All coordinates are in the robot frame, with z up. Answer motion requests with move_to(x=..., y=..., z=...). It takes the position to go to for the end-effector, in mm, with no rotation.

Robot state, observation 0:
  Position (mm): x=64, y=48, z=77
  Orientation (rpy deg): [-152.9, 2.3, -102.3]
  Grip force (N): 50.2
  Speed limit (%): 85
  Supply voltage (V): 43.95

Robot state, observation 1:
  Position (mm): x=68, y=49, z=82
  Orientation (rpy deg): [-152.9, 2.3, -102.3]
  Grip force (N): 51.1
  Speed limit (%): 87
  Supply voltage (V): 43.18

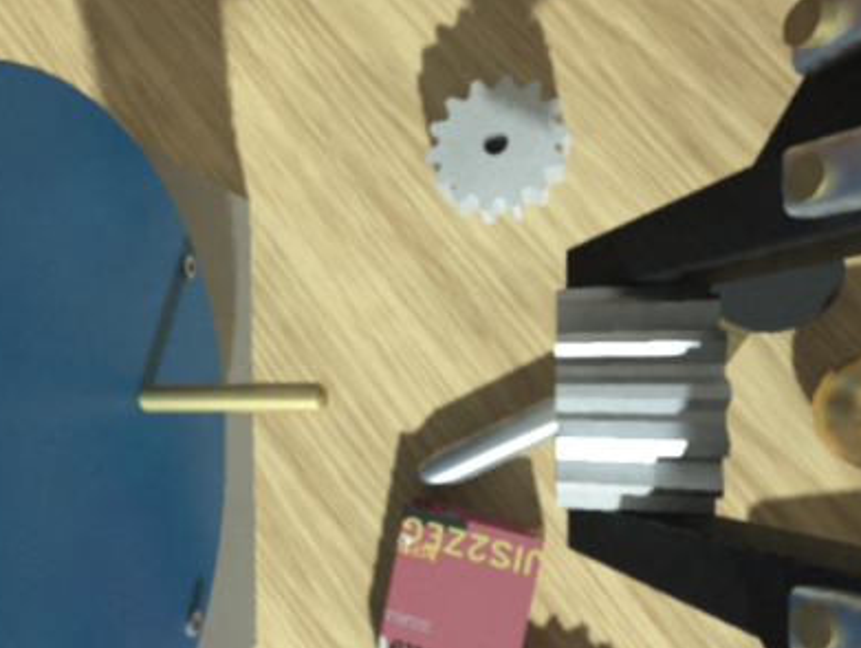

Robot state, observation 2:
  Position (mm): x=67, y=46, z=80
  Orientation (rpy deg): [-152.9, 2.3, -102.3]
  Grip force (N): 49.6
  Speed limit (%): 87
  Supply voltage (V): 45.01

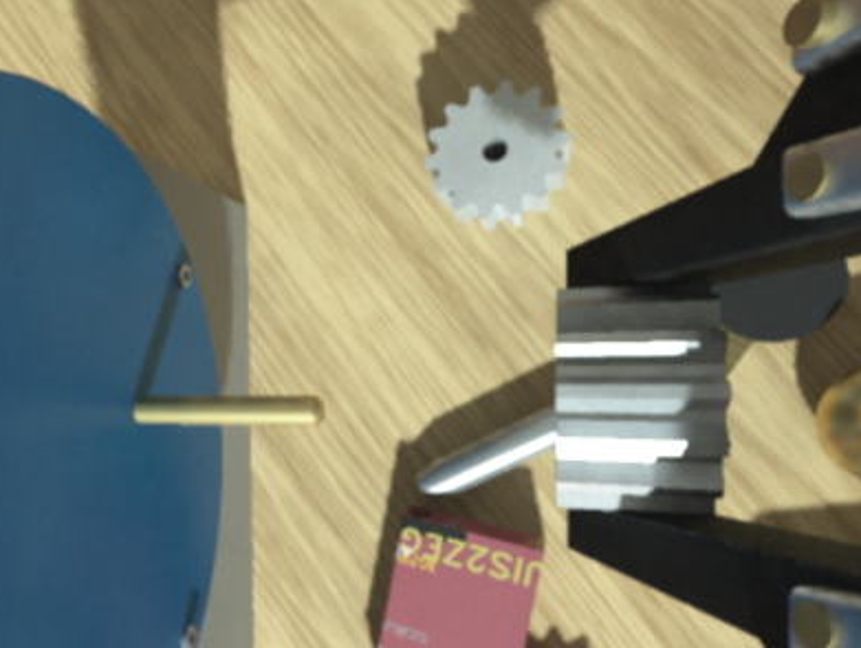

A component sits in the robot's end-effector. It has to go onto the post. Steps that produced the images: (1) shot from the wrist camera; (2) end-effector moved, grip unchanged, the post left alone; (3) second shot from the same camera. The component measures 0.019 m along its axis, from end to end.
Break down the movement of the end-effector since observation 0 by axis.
x=3, y=-2, z=3
